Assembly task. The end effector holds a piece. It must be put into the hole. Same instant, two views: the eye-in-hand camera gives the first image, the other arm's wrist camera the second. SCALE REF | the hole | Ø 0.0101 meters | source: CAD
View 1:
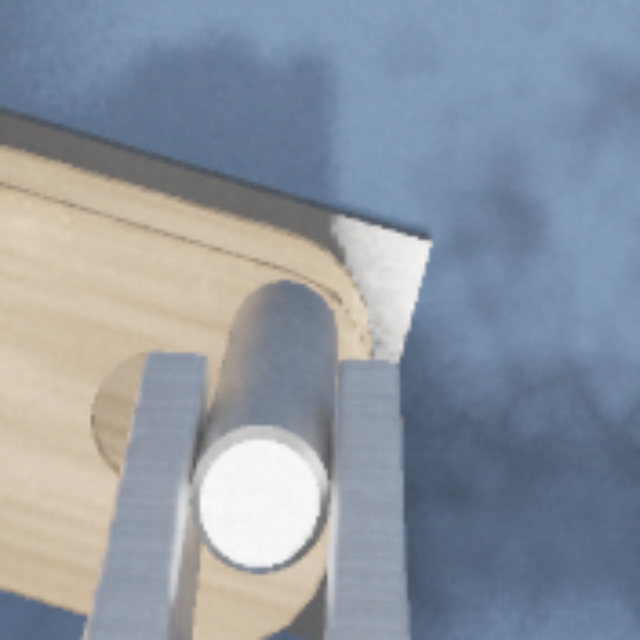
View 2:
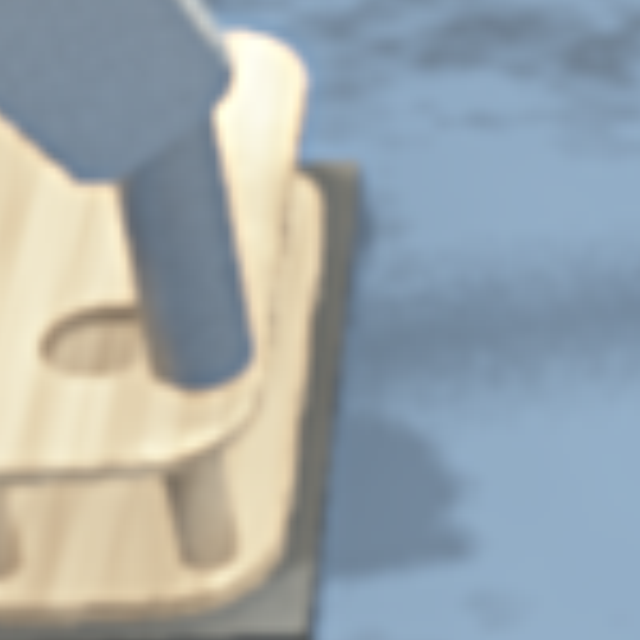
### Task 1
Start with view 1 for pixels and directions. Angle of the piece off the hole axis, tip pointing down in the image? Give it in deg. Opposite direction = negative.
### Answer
0.0
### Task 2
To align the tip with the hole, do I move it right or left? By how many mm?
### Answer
Left, 10.0 mm
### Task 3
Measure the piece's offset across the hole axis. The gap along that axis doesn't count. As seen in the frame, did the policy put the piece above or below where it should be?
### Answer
Above
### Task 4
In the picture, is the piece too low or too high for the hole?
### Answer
It's too high in the picture.
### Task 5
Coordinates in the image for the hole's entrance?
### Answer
(156, 419)
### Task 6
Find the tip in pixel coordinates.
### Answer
(284, 334)
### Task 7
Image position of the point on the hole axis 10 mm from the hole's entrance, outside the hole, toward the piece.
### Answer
(143, 459)
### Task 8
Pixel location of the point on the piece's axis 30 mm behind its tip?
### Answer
(266, 455)
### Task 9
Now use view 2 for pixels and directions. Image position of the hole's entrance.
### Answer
(101, 339)
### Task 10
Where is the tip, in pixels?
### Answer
(203, 365)
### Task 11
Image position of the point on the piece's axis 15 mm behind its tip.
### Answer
(173, 197)
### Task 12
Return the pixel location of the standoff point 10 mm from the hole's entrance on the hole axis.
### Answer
(79, 232)
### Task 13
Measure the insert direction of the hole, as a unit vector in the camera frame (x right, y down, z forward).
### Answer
[0.11, 0.74, 0.66]
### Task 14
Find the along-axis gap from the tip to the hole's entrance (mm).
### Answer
2.4 mm
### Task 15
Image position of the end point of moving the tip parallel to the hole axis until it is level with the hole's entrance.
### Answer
(208, 391)
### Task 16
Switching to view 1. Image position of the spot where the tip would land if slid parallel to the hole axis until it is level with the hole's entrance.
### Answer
(285, 327)
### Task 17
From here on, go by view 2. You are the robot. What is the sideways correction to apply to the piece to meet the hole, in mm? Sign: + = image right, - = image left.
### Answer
-7.4 mm
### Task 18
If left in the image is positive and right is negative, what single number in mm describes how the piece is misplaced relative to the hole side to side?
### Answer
-7.4 mm
